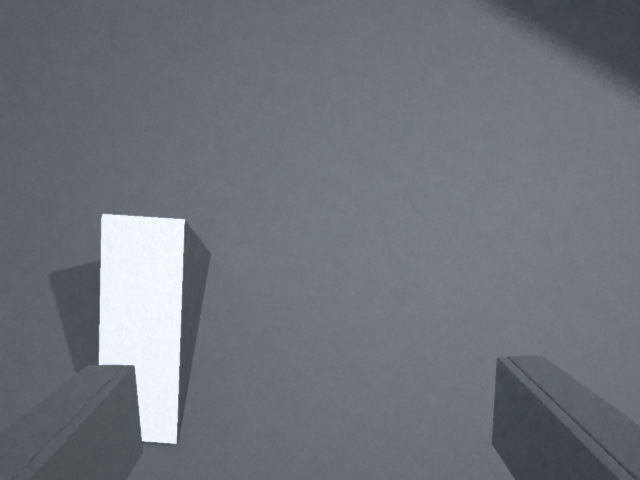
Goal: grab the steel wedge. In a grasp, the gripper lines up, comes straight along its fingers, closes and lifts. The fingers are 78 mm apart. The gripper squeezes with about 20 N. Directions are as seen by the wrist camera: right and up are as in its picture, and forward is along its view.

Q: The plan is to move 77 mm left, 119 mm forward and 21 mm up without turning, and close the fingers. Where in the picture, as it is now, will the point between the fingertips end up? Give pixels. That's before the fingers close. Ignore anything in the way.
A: (168, 269)

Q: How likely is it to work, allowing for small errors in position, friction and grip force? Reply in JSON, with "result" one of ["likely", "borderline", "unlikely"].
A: {"result": "likely"}

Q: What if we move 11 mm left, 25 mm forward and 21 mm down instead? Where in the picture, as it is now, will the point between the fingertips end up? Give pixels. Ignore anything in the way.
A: (277, 442)

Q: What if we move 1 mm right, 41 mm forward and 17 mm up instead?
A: (321, 300)

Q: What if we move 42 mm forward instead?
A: (318, 352)

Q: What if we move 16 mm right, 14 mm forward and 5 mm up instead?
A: (381, 363)

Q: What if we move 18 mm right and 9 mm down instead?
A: (397, 447)

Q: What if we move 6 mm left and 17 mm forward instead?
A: (293, 379)

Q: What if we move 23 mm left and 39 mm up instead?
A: (211, 229)

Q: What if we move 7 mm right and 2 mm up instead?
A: (347, 396)
